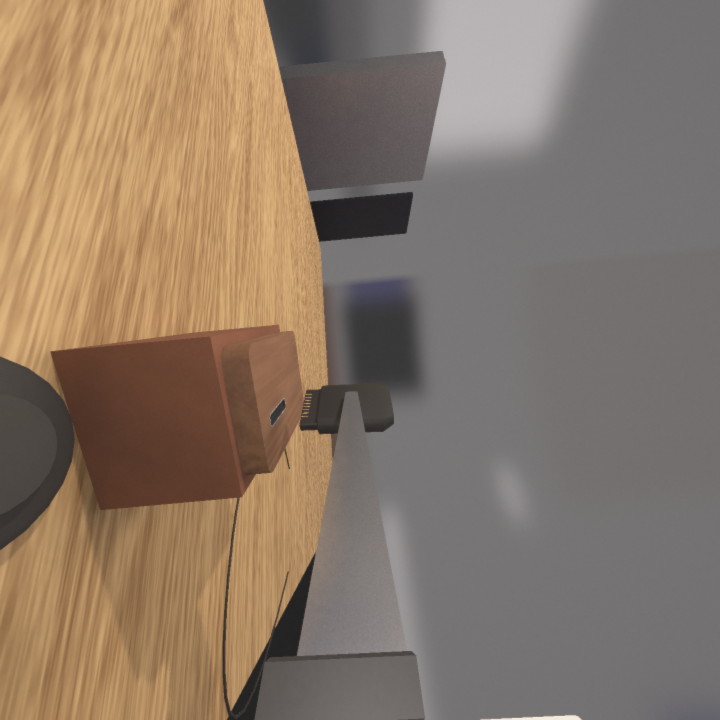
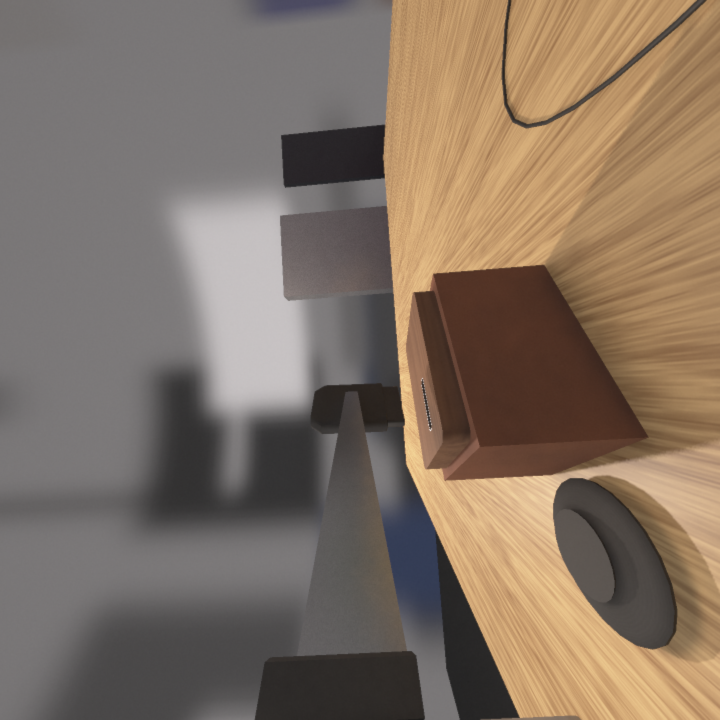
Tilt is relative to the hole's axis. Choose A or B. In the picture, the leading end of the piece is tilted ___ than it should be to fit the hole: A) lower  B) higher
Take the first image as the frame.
B
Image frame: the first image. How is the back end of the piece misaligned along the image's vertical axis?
Tilted down
